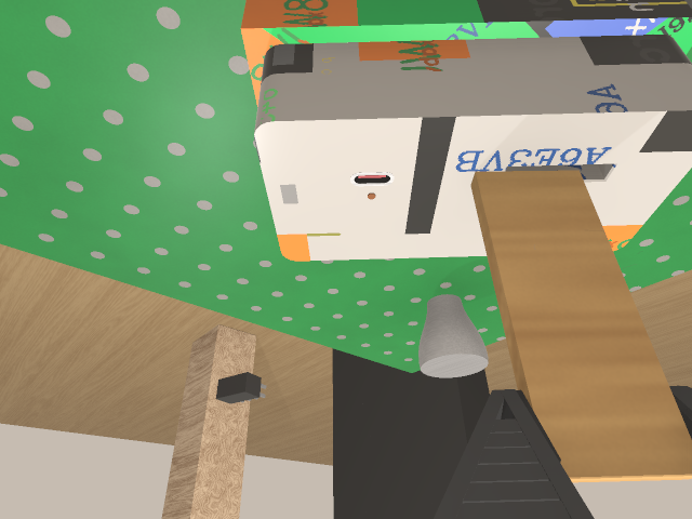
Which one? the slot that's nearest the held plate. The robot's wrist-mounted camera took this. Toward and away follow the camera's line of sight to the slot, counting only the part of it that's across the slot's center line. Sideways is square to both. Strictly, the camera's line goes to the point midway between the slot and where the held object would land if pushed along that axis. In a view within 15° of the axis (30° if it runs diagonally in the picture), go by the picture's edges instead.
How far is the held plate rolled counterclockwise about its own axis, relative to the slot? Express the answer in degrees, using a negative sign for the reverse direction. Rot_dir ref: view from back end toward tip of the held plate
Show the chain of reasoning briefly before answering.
Across its tip, its midline runs from (472,177) to (574,176)
Matched to the slot, that would run from (472,178) to (575,175)
So it's rolled about 1° clockwise
Answer: -1
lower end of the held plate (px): (523,177)
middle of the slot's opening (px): (557,174)
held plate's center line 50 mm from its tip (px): (589,382)
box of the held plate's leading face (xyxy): [470, 169, 578, 184]
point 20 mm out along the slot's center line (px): (583,242)
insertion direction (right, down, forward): [-0.02, -0.83, 0.55]
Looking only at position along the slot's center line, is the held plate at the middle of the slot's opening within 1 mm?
yes
